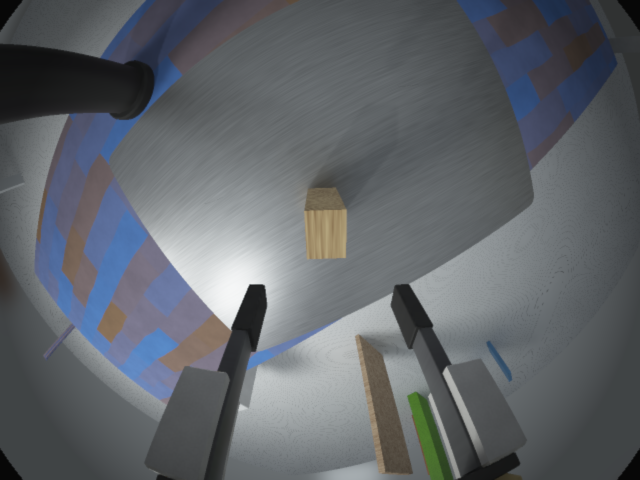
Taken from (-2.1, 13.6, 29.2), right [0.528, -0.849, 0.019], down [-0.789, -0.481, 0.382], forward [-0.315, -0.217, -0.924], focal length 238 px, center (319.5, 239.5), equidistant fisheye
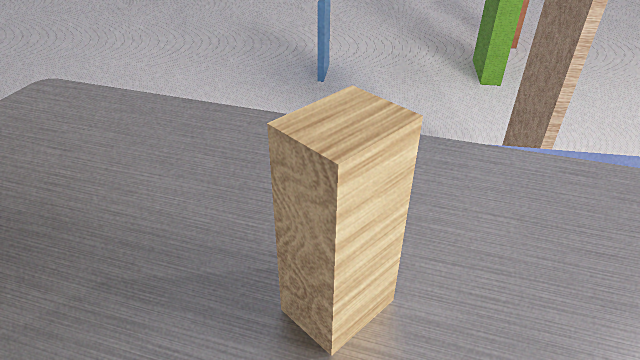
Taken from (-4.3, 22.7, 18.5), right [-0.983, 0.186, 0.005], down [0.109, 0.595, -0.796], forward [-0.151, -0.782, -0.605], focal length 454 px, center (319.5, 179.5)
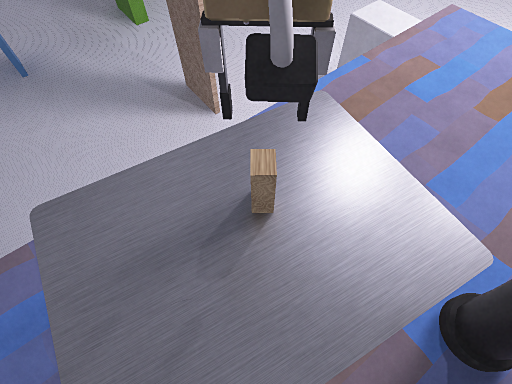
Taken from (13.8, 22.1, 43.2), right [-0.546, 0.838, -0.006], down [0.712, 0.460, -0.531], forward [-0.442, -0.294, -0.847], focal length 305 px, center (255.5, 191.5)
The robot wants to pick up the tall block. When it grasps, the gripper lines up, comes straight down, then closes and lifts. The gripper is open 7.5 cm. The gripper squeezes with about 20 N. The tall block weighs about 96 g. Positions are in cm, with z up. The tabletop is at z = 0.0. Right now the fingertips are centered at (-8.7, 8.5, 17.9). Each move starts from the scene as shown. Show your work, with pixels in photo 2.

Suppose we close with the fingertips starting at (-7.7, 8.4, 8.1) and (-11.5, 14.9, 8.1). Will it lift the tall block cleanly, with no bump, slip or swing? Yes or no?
Open fingertips: (336, 165) and (508, 275)
Their height above the table: 8.1 cm
Way in: a finger hits the tall block at (350, 106).
Answer: No

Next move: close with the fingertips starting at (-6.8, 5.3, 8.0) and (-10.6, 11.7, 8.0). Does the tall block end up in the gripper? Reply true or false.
Open fingertips: (301, 129) and (437, 212)
Their height above the table: 8.0 cm
Way in: clear.
The fingers overlap it by 2.5 cm from their tips.
Width at the pads: 3.5 cm
Once gripped, the pads press on it head-on.
Weight: about 96 g
Center of mass: (341, 227), 0.9 cm horizontally from the middle of where it's gripped
The pads can hold that.
Answer: true

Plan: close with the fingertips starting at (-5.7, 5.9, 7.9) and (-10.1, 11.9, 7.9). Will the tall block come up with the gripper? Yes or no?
Open fingertips: (279, 141) and (427, 220)
Their height above the table: 7.9 cm
Way in: clear.
The fingers overlap it by 2.6 cm from their tips.
Width at the pads: 3.5 cm
Once gripped, the pads press on it head-on.
Weight: about 96 g
Center of mass: (341, 227), 0.1 cm horizontally from the middle of where it's gripped
The pads can hold that.
Answer: Yes
